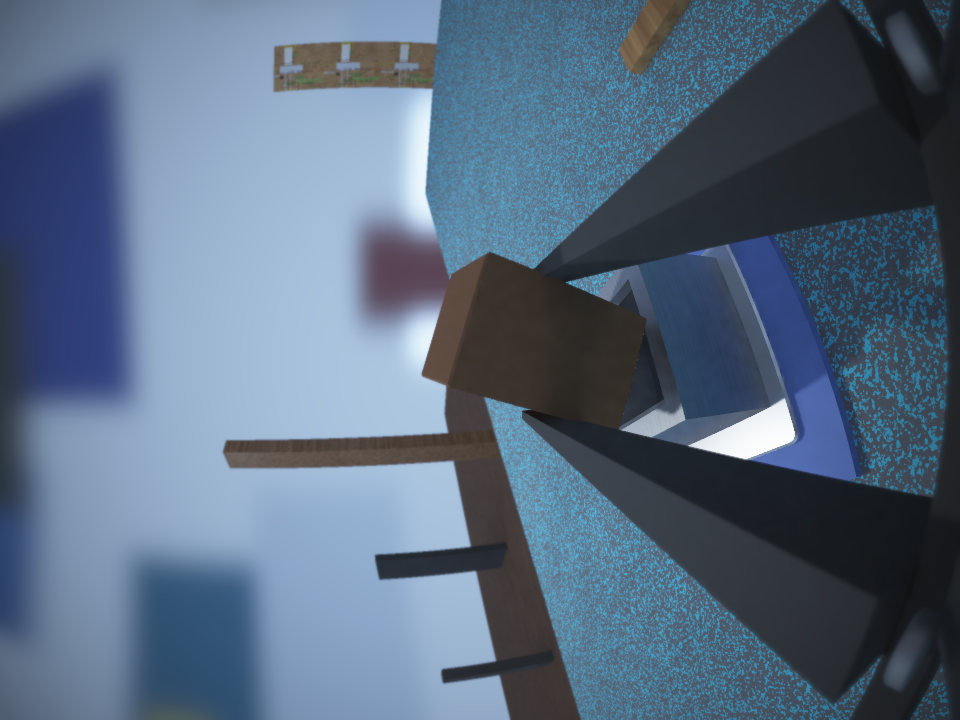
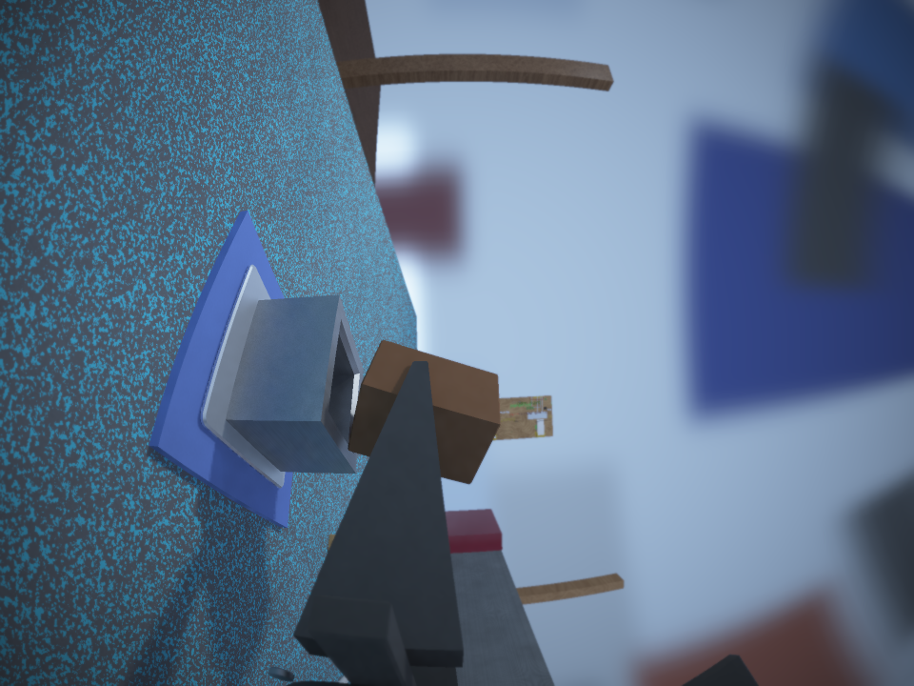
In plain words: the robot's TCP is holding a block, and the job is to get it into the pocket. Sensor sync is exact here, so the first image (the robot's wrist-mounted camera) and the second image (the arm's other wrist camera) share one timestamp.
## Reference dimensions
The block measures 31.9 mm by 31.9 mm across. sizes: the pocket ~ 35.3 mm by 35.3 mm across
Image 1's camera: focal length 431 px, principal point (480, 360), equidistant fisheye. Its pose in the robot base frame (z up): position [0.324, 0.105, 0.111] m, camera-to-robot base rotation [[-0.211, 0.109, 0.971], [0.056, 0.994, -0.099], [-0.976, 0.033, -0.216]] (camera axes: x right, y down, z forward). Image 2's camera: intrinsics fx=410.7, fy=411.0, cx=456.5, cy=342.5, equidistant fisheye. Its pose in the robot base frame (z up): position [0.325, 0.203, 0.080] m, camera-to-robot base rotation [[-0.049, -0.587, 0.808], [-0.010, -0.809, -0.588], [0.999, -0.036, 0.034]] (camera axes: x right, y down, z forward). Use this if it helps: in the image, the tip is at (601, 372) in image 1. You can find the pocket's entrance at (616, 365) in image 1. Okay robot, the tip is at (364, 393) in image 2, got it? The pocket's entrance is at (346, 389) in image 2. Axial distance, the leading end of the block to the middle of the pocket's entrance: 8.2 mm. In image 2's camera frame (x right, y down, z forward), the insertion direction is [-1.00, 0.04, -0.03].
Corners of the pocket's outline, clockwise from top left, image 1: (627, 288), (659, 398), (603, 433), (583, 340)
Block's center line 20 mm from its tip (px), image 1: (545, 352)
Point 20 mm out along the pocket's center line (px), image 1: (558, 368)
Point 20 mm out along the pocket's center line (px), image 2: (396, 388)
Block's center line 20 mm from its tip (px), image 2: (414, 408)
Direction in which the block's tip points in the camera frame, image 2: [-0.95, -0.29, -0.09]
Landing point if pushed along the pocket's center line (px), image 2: (343, 393)
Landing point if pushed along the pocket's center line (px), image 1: (624, 370)

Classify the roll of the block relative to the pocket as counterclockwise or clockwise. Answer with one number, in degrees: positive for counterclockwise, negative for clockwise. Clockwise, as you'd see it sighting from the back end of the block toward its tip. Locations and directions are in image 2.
-26

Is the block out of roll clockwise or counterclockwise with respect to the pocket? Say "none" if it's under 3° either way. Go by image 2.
Clockwise

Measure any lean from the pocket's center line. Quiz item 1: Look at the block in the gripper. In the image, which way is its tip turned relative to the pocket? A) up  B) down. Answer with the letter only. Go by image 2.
A

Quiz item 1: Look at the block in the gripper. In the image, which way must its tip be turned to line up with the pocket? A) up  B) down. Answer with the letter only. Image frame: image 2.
B

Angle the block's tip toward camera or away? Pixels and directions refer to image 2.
away

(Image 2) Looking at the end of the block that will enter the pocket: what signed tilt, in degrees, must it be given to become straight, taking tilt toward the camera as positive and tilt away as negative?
-6°

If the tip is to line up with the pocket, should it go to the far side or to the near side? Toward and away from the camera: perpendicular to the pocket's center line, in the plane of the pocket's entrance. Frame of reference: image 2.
Far side

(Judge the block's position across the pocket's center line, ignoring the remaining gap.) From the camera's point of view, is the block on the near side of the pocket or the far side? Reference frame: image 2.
The near side.

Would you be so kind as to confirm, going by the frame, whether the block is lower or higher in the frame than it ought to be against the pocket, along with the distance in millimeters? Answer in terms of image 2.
Lower, 1.7 mm

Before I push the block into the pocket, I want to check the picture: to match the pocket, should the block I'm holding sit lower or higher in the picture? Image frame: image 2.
higher

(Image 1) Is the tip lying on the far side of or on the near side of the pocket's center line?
Near side

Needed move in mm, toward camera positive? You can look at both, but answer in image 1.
-5.1 mm
